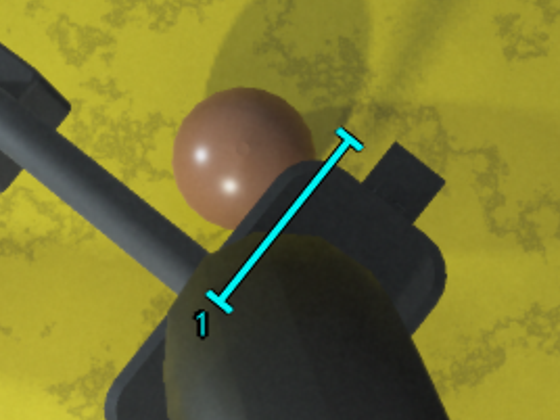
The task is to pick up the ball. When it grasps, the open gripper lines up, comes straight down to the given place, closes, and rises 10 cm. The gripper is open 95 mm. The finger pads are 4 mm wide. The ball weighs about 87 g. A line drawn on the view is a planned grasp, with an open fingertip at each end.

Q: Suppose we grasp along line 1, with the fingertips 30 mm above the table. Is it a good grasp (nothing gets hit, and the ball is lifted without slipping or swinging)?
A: No.
